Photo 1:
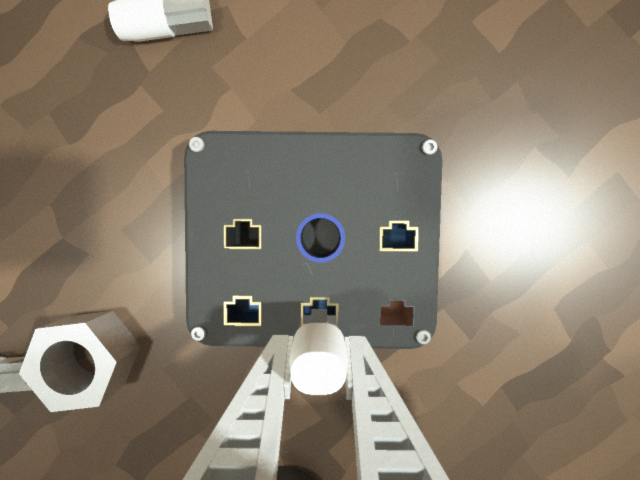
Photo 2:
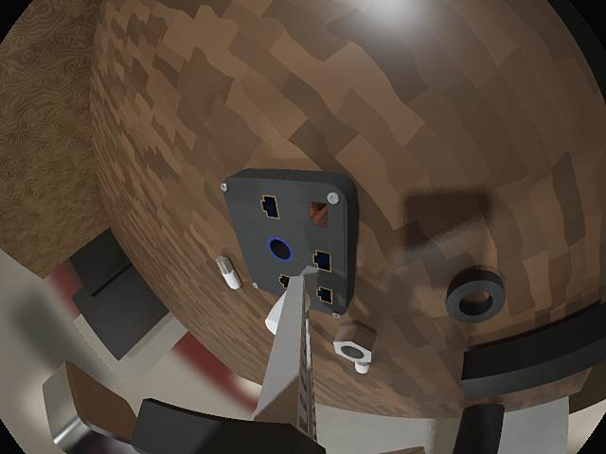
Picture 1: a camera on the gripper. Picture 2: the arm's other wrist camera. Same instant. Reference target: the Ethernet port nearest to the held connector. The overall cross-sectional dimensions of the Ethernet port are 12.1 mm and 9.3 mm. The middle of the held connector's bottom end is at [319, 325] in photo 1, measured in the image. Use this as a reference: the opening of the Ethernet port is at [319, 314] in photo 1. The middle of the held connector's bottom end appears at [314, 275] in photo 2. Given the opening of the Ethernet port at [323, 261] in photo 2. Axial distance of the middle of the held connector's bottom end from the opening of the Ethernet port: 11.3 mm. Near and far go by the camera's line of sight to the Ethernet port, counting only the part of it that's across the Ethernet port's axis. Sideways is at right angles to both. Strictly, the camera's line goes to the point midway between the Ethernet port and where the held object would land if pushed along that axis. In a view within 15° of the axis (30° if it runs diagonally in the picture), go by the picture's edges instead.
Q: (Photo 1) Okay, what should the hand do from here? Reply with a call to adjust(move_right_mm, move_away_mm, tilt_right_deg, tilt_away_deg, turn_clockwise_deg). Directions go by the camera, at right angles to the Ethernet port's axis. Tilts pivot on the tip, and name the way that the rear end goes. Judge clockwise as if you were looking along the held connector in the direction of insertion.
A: adjust(0.1, -0.2, 0, 0, 0)
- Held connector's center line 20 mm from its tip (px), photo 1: [318, 348]
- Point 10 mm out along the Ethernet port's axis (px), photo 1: [319, 323]
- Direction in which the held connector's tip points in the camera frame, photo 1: [0.00, -0.07, 1.00]
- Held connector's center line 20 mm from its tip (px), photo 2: [294, 303]
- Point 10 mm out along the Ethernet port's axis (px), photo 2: [315, 273]
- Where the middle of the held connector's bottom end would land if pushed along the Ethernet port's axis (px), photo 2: [323, 261]
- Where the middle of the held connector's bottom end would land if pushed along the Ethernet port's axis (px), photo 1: [319, 315]
